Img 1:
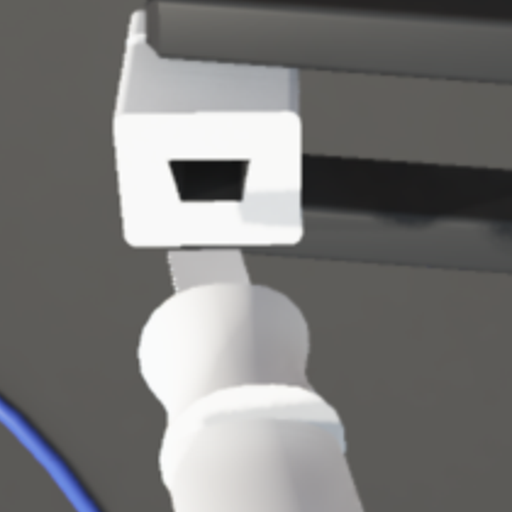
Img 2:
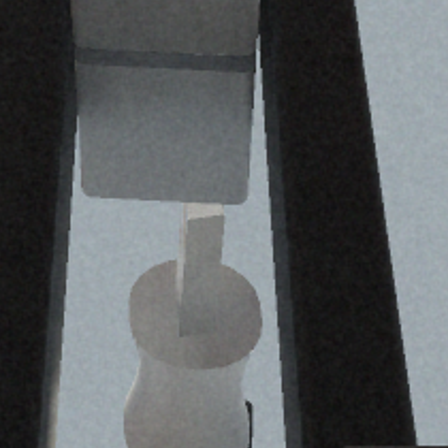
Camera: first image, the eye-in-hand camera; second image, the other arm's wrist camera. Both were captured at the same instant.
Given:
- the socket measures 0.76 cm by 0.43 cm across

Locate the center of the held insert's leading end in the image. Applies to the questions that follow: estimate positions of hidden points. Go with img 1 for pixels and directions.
(202, 266)
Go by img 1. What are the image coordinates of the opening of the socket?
(209, 181)
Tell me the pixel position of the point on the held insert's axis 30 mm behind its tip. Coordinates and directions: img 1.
(255, 461)
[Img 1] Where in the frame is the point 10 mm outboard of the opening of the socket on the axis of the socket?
(205, 237)
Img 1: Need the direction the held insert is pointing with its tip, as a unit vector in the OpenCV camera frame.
[-0.18, -0.66, 0.73]
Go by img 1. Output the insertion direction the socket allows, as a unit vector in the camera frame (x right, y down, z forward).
[0.00, -0.70, 0.71]
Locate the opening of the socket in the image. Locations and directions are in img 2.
(170, 122)
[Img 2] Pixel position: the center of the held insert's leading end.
(204, 196)
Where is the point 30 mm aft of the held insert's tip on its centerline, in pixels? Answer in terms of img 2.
(185, 428)
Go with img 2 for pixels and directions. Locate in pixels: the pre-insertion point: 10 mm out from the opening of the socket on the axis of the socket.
(170, 198)
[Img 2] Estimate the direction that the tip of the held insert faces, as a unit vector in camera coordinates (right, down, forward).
[0.05, -0.88, -0.47]
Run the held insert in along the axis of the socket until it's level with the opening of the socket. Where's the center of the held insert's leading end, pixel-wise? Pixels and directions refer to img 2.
(206, 120)
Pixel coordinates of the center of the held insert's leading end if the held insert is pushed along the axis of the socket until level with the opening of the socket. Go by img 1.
(206, 210)
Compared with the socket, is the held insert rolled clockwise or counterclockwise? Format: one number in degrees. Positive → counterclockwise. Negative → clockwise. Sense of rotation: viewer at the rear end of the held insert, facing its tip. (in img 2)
-6
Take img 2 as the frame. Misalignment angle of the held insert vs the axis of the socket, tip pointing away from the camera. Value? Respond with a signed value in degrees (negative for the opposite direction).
10
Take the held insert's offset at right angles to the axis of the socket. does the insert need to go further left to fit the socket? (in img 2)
yes
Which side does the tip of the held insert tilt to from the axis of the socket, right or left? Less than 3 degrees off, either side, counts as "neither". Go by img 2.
neither
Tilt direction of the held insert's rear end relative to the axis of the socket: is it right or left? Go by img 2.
left
